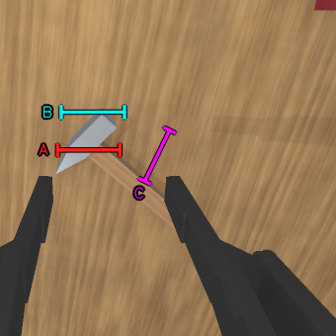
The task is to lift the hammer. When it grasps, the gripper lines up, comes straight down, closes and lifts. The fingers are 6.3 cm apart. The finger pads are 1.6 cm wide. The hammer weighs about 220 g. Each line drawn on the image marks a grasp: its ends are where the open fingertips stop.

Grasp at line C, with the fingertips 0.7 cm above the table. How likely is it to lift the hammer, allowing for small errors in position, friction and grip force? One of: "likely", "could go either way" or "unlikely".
unlikely
